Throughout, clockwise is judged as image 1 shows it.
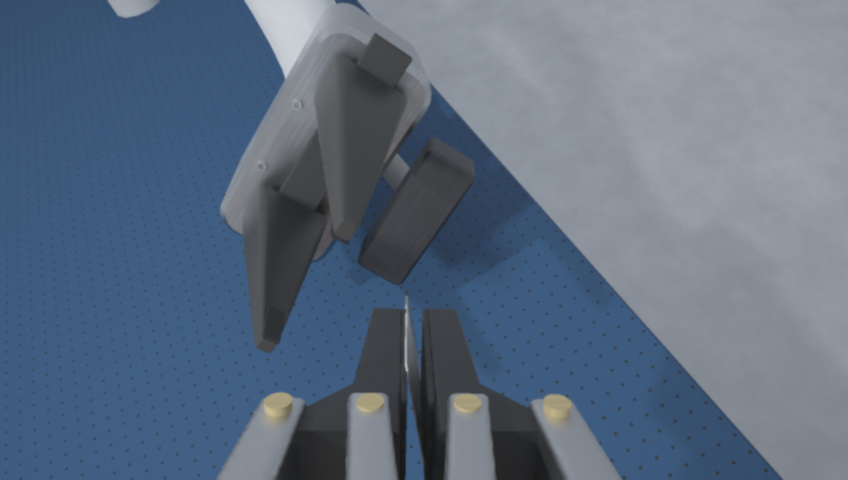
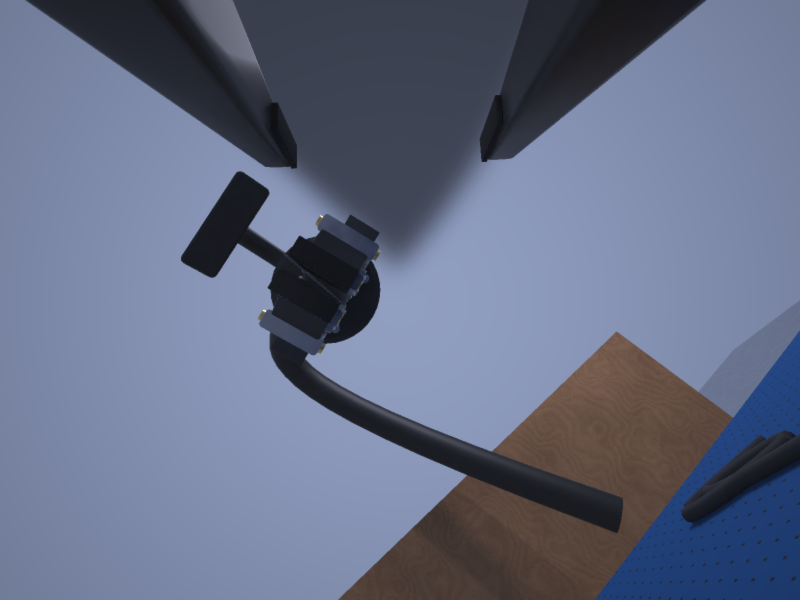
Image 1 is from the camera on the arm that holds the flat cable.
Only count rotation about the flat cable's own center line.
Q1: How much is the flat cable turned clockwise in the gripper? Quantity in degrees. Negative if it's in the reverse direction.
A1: -10

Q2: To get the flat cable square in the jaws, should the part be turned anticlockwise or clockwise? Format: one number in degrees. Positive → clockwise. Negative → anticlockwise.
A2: +10
